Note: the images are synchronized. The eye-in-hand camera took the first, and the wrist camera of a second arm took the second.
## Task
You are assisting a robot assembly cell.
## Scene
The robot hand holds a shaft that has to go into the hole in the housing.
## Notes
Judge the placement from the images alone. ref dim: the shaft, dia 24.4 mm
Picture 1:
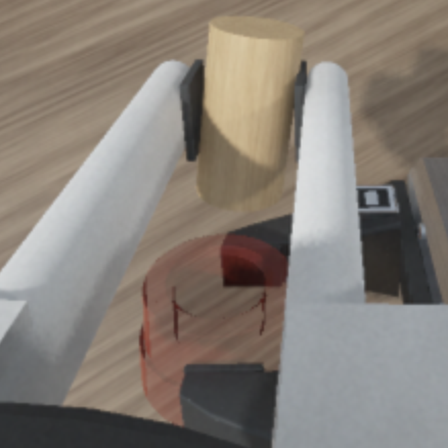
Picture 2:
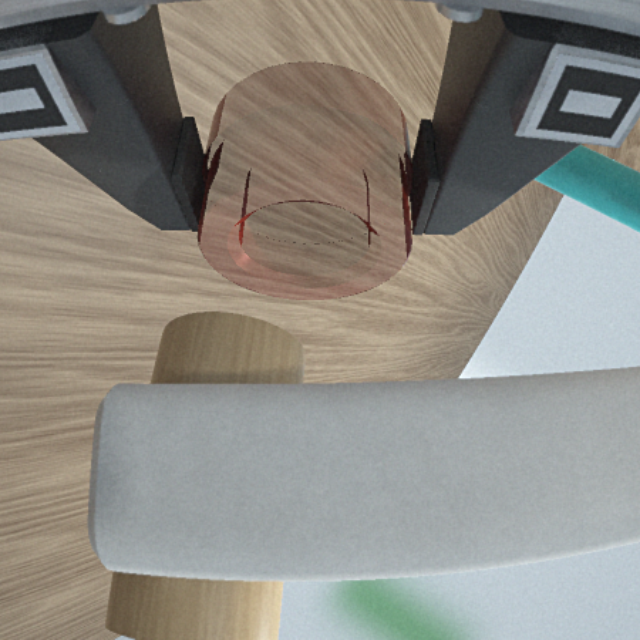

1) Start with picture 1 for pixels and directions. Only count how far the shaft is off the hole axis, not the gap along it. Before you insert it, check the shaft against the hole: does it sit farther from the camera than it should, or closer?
Farther

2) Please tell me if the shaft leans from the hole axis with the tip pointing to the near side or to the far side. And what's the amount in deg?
2 degrees to the near side

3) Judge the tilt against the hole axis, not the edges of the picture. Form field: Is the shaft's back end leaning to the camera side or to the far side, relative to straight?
The back end leans 2° to the far side.

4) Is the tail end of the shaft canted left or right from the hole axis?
Right

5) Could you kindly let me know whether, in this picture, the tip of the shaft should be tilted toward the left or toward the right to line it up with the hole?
The tip should be tilted toward the right.

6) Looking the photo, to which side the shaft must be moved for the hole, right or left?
Left

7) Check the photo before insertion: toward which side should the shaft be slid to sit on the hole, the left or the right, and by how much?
The left, 5 mm

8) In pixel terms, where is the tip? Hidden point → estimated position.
[239, 188]

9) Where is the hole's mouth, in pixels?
[220, 278]

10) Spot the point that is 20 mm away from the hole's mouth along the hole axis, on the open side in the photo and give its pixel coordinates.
[220, 217]

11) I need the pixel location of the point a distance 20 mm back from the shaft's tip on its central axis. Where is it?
[247, 123]

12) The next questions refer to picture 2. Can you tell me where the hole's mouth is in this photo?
[304, 250]

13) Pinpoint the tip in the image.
[233, 349]

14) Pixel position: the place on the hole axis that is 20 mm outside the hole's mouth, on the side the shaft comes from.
[300, 346]

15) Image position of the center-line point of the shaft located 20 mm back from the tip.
[214, 465]

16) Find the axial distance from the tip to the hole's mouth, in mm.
22

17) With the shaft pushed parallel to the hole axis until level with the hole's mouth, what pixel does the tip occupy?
[245, 239]

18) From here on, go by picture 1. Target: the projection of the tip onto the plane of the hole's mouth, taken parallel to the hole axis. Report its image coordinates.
[238, 254]
